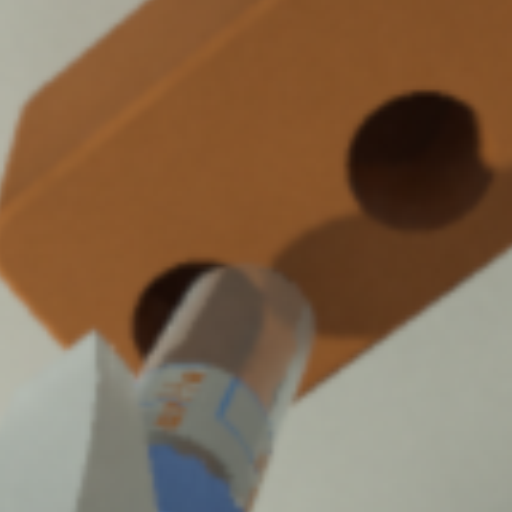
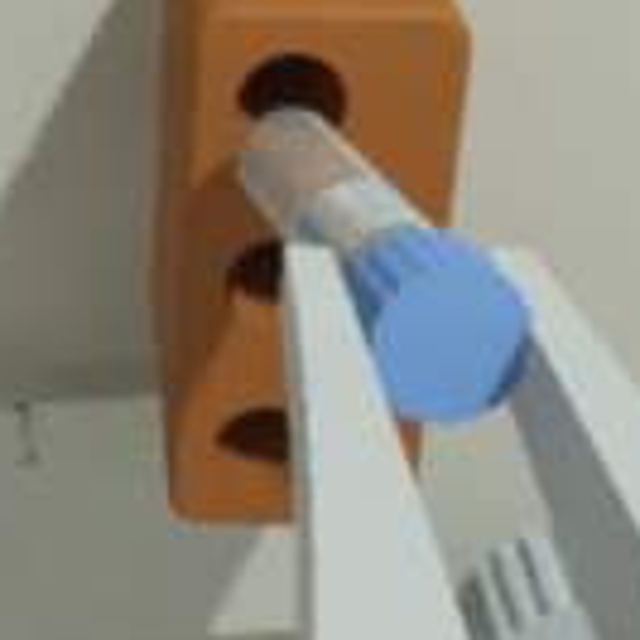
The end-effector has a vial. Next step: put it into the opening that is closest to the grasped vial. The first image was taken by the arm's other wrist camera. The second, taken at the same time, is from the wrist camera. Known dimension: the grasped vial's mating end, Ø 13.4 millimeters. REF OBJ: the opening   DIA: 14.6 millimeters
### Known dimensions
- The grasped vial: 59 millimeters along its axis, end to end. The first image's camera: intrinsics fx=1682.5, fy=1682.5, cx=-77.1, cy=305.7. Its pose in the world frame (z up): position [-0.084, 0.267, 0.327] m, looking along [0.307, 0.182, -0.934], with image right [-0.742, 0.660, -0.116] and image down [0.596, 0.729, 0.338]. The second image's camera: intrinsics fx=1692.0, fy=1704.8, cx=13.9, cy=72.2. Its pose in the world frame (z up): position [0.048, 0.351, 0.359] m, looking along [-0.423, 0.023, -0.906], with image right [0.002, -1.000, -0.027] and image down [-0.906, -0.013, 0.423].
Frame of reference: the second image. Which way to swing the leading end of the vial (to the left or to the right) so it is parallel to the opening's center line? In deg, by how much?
10.8 degrees right
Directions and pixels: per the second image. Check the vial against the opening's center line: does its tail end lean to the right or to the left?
right
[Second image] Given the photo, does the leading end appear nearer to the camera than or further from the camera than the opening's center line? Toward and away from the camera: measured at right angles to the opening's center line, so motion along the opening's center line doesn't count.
further
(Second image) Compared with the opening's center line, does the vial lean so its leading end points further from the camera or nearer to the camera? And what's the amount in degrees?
7.1 degrees further
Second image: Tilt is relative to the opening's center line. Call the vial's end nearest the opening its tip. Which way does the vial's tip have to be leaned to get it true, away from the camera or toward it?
Toward
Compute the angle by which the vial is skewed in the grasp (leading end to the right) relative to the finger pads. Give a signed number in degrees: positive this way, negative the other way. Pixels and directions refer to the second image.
-7.4
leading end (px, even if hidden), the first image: [248, 324]
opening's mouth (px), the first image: [201, 326]
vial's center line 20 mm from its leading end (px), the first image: [212, 398]
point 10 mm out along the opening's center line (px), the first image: [205, 361]
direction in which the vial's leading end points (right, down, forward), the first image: [0.33, -0.33, 0.88]
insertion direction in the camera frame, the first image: [0.12, -0.34, 0.93]
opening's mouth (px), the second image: [291, 104]
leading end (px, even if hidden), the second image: [286, 157]
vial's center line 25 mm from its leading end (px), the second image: [345, 224]
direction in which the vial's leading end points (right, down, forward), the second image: [-0.12, -0.26, 0.96]
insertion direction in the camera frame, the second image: [0.03, -0.42, 0.91]
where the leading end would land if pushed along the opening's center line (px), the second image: [281, 137]
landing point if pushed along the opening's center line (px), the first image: [244, 305]
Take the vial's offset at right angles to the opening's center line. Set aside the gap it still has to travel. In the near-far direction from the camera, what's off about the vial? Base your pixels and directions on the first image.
It's too near the camera.
